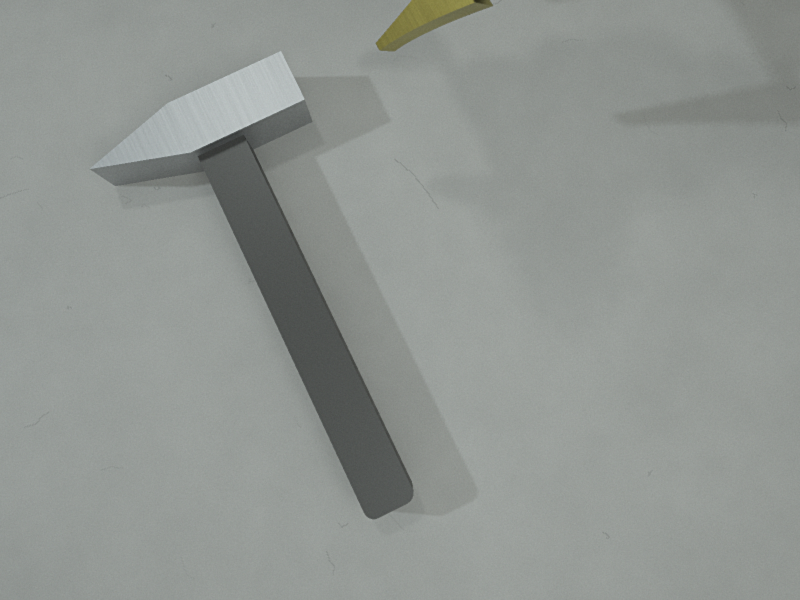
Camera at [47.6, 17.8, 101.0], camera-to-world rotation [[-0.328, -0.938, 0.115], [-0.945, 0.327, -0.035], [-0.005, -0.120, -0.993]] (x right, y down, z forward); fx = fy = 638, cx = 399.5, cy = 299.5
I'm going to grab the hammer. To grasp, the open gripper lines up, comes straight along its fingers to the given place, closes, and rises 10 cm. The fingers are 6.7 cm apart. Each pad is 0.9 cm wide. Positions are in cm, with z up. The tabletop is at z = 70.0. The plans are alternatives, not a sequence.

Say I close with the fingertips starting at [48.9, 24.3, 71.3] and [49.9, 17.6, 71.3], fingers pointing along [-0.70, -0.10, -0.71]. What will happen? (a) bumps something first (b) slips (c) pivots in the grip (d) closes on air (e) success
c

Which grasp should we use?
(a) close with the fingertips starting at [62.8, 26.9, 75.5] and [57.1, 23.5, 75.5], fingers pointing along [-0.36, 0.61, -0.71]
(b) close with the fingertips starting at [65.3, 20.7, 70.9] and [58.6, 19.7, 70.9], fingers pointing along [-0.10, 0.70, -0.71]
(b)

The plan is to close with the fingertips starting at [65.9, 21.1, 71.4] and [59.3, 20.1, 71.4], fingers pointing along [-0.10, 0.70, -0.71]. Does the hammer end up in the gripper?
Yes.

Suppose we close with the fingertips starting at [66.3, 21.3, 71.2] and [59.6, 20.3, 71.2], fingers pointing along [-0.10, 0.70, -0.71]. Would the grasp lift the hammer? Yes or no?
Yes
